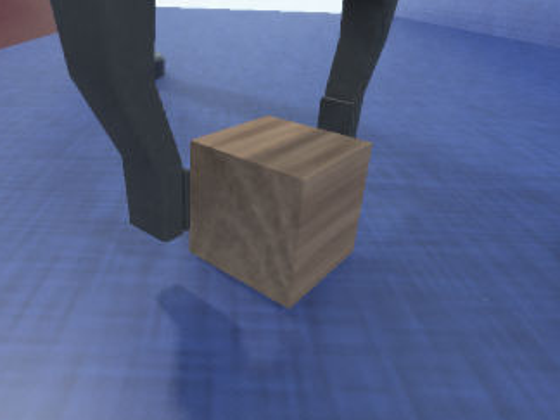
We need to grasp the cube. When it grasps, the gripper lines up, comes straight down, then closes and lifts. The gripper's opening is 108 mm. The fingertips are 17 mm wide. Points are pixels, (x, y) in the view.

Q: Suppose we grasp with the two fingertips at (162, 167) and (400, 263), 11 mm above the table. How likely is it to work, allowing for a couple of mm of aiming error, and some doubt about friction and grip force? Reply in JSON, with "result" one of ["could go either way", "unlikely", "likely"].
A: {"result": "likely"}
